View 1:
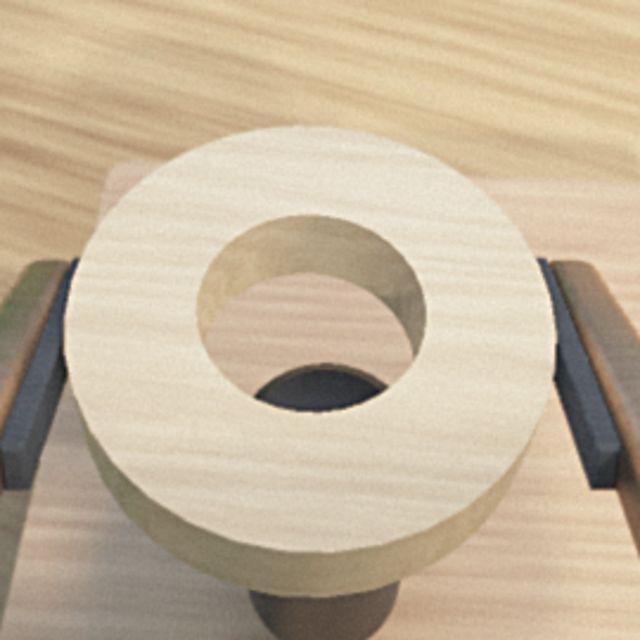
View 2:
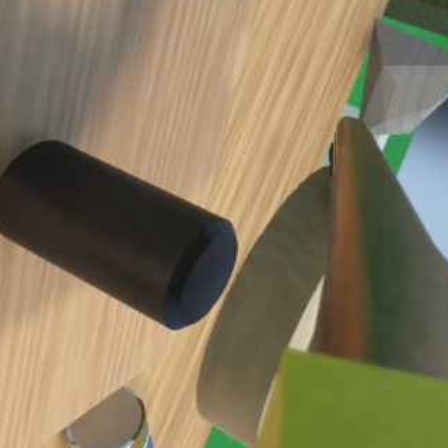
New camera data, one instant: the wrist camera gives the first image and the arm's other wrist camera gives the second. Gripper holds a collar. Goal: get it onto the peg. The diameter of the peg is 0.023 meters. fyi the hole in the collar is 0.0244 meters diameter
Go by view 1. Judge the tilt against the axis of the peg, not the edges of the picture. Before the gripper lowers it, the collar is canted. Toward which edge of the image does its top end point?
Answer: Right

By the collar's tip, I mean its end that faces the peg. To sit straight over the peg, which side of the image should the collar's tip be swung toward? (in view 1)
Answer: Right

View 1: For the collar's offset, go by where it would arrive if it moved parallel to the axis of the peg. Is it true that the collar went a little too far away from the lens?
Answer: Yes

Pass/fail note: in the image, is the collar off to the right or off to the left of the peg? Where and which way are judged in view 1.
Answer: Off to the left

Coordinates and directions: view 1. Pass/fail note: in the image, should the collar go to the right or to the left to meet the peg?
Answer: To the right

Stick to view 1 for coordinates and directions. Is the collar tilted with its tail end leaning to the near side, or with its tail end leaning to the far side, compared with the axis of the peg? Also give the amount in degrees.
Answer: Far side, 0.7°
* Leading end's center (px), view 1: (307, 363)
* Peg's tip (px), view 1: (326, 440)
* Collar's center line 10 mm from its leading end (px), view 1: (311, 315)
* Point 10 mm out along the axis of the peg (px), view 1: (327, 401)
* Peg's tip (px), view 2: (210, 279)
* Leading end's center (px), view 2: (277, 290)
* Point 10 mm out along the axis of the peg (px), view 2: (254, 301)
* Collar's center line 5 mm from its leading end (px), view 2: (300, 302)
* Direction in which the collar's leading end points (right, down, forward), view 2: [-0.87, -0.40, 0.29]
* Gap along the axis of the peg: 12.5 mm
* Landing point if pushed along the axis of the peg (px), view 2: (222, 262)
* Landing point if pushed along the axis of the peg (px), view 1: (307, 414)

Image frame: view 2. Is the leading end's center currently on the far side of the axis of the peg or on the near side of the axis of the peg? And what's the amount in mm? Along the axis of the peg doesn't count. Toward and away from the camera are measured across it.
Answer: Far side, 1.5 mm
